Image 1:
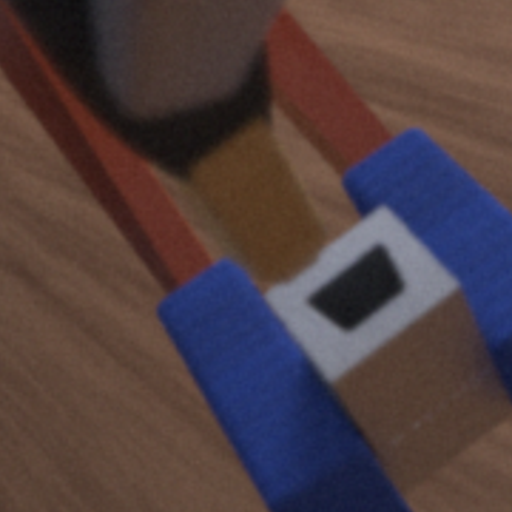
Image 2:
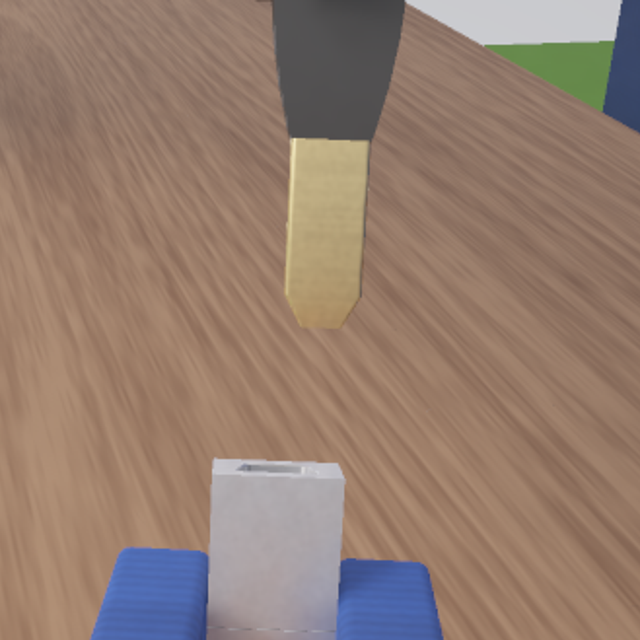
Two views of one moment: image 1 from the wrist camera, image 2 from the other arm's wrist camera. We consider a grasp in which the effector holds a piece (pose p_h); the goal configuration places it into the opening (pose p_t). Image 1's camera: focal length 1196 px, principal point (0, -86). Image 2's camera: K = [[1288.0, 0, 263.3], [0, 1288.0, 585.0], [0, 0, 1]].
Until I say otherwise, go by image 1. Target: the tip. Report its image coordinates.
(294, 262)
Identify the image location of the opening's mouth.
(358, 290)
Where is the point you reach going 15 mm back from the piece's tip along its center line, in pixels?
(216, 137)
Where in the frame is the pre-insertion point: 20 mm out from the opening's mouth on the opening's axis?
(282, 153)
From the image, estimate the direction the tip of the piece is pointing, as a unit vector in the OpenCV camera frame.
[0.46, 0.68, 0.58]
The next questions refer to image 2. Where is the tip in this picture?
(320, 326)
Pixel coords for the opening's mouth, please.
(277, 468)
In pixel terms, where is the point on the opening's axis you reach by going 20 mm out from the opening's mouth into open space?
(287, 245)
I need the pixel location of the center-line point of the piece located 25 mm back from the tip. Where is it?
(335, 33)
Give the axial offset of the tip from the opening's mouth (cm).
1.29 cm
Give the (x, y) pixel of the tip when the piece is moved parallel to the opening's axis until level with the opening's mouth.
(312, 465)
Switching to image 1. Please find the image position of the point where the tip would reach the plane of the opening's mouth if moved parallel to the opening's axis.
(343, 343)
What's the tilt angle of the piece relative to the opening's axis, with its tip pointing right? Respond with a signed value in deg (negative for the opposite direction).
0.3
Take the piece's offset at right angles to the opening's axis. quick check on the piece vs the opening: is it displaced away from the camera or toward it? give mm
toward the camera, 3.1 mm
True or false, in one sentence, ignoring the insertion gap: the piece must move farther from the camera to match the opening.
True, it must move farther from the camera.
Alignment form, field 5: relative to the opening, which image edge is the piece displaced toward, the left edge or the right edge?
Left edge
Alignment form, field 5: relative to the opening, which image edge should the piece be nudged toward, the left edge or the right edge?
Right edge
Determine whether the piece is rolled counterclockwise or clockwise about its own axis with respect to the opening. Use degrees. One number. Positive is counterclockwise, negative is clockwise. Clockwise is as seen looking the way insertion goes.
0.4
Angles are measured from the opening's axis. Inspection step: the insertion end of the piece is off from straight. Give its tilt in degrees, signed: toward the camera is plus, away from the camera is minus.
3.2°
